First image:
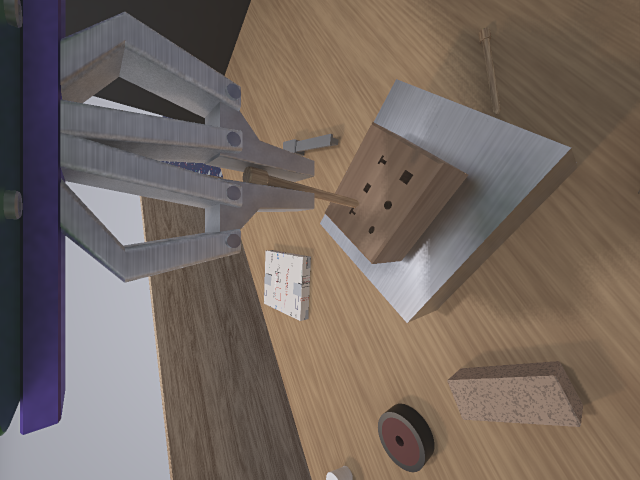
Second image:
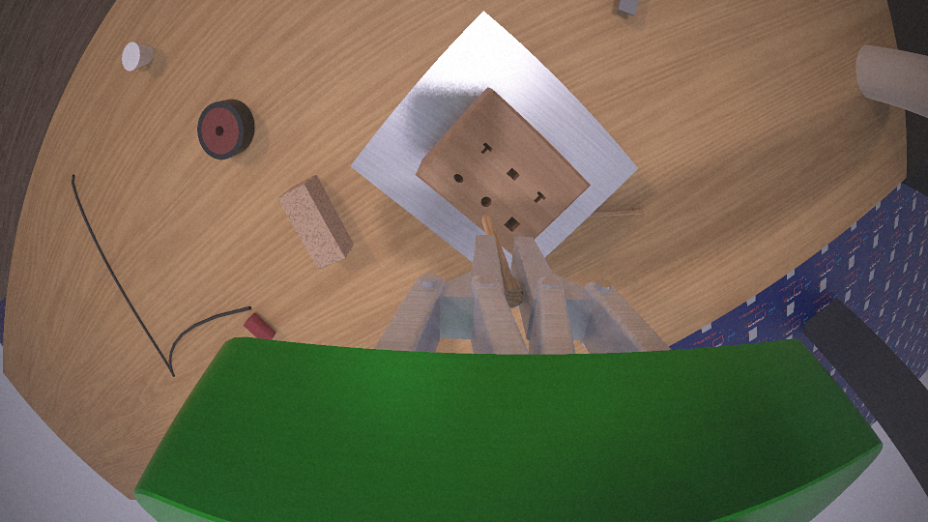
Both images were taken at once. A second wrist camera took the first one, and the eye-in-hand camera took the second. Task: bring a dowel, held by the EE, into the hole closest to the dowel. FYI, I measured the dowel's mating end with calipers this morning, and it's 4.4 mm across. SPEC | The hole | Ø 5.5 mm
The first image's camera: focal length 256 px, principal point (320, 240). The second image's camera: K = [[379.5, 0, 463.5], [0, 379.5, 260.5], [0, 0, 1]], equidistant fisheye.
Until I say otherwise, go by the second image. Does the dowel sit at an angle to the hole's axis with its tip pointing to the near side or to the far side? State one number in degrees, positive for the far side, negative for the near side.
-1.3
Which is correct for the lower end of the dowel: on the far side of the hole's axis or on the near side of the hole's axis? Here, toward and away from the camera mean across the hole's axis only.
Near side
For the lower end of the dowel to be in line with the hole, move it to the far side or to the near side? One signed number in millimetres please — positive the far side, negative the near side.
+2
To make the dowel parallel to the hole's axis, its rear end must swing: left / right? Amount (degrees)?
3.9° left
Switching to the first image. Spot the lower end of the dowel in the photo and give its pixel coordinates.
(358, 204)
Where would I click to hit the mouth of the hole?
(387, 205)
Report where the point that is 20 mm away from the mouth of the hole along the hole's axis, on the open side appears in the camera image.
(367, 201)
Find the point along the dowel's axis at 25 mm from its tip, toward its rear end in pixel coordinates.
(324, 195)
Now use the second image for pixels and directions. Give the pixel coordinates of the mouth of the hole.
(486, 201)
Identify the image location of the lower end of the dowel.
(485, 217)
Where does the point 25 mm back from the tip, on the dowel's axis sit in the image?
(493, 241)
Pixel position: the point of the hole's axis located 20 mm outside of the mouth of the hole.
(488, 216)
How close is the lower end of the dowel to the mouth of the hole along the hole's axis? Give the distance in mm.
26 mm
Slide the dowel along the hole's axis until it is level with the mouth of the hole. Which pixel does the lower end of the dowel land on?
(482, 198)
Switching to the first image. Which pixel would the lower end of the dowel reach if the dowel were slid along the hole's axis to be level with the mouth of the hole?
(385, 208)
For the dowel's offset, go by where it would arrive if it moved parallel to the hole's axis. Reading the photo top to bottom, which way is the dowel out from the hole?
Toward the bottom
